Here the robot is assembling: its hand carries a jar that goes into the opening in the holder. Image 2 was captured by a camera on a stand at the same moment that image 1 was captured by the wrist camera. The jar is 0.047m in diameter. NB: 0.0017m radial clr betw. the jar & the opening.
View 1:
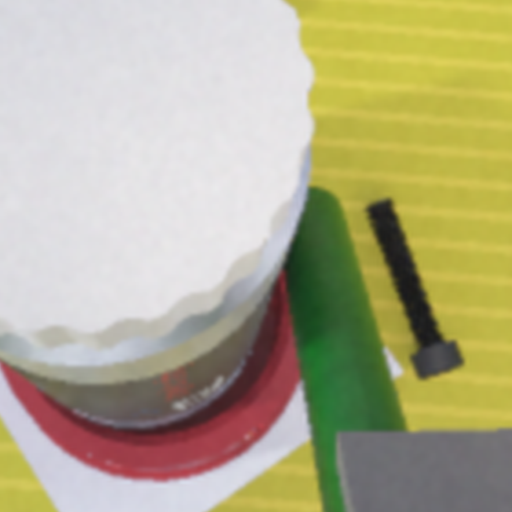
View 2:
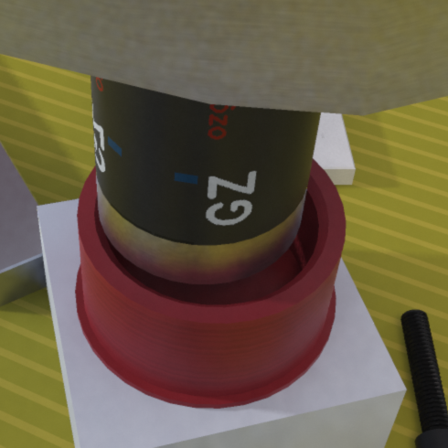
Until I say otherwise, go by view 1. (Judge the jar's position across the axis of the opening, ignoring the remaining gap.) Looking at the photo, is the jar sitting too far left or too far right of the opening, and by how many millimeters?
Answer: Too far left, 2.8 mm
